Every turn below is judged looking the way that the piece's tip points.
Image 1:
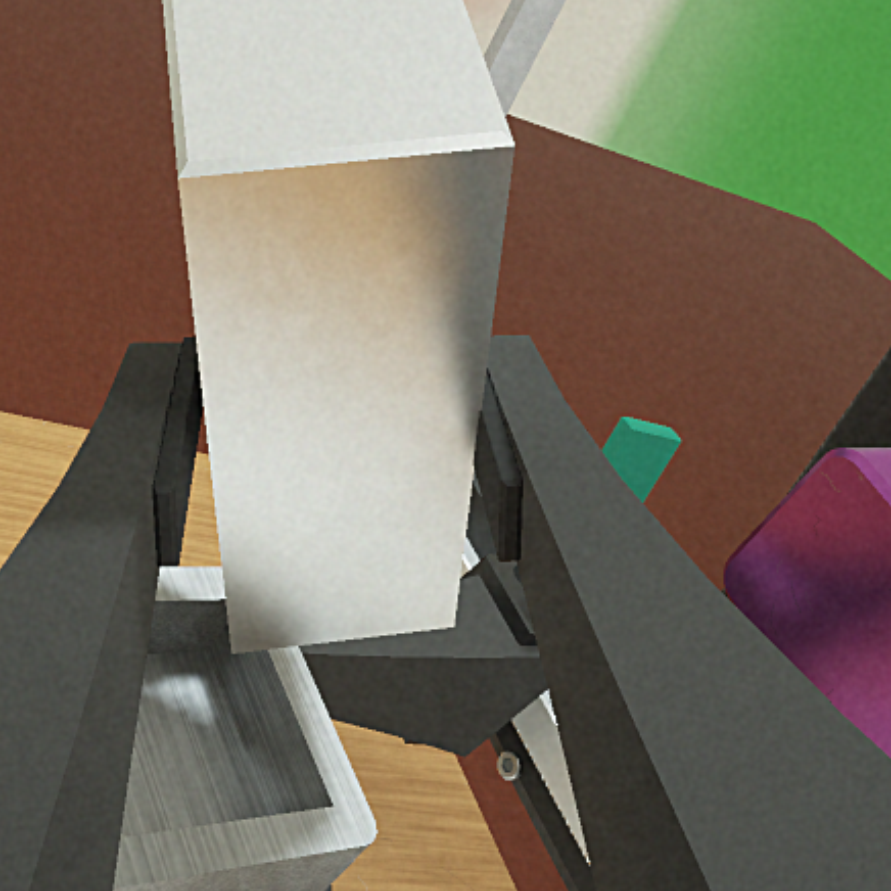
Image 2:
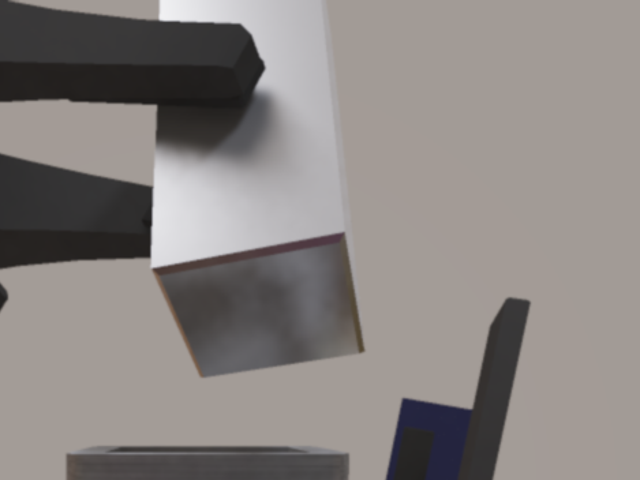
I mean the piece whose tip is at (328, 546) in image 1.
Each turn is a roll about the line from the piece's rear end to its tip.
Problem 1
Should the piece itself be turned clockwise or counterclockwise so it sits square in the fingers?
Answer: clockwise
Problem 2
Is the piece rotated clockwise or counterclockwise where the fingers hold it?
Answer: counterclockwise
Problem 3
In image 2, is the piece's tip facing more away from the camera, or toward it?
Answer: toward
